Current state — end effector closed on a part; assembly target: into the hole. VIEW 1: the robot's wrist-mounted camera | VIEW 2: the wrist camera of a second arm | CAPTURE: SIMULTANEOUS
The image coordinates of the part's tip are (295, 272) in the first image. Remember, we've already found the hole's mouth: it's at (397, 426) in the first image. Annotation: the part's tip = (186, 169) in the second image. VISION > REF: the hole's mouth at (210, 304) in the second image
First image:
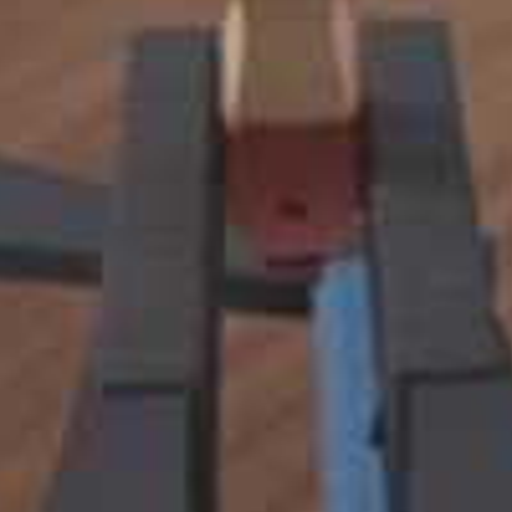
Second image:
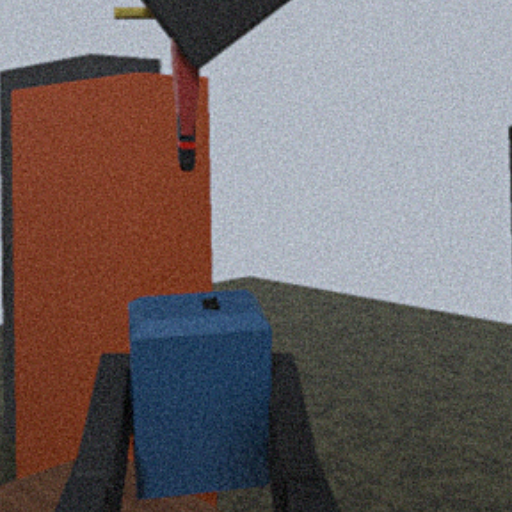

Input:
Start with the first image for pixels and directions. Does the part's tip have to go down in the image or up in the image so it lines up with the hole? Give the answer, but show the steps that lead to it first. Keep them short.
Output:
Tip at (295, 272), hole at (397, 426)
Gap along the axis ≈ 26.4 mm
Pushed straight in, it lands at (297, 365)
Its miss has a component of 61.2 px up in the image
Scale that way ≈ 13.24 px/mm
Offset = 61.2 / 13.24 = 4.6 mm
Answer: down

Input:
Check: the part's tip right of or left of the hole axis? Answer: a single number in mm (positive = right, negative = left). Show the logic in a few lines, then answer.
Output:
Tip at (295, 272), hole at (397, 426)
Gap along the axis ≈ 26.4 mm
Pushed straight in, it lands at (297, 365)
Its miss has a component of 99.4 px left
Scale that way ≈ 12.17 px/mm
Offset = 99.4 / 12.17 = 8.2 mm
Answer: -8.2

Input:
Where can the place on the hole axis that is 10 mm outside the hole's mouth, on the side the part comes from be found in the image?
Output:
(401, 396)

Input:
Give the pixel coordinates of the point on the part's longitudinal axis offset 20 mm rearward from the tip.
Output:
(292, 183)

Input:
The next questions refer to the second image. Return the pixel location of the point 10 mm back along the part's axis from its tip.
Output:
(185, 103)

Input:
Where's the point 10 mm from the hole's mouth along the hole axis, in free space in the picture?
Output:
(210, 249)

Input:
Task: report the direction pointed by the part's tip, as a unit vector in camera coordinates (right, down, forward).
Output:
[0.00, 0.98, 0.22]

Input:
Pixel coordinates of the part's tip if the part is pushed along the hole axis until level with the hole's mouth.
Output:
(187, 329)
